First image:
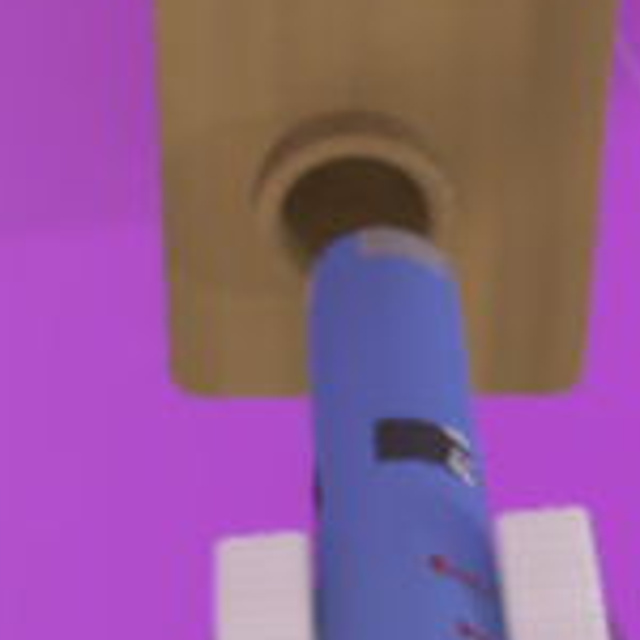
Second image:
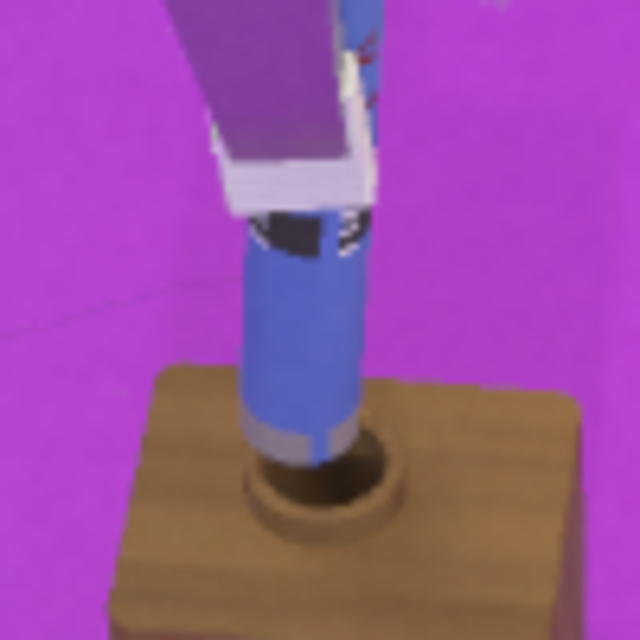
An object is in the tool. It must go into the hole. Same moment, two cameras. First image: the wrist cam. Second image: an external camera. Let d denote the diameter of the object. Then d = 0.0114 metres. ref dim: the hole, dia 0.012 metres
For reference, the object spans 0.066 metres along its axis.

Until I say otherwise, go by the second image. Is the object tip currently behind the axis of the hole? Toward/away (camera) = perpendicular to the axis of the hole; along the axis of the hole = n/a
No

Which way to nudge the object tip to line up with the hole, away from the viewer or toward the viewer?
Away

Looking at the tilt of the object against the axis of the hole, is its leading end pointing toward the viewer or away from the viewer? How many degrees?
1° away

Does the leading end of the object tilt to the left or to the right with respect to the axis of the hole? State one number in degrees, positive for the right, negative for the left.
-5

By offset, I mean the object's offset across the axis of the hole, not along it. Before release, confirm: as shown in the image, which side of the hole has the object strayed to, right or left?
Left

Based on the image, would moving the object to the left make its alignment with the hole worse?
Yes

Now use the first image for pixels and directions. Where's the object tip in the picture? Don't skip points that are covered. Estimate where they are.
[379, 288]

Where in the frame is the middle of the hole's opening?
[354, 228]

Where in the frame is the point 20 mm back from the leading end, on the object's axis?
[391, 417]

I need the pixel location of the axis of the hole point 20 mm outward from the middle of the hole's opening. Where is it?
[364, 371]

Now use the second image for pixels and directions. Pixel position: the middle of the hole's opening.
[324, 457]

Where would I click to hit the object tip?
[298, 430]

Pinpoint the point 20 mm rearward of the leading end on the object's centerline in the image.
[305, 287]

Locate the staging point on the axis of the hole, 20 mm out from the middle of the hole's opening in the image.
[312, 316]

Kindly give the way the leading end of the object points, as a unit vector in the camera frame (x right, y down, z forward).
[-0.15, 0.60, 0.79]

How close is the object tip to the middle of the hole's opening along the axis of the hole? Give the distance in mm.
5.7 mm

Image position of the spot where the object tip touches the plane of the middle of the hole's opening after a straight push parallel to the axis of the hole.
[302, 469]

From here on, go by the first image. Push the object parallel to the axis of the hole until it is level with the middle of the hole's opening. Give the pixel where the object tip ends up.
[376, 250]
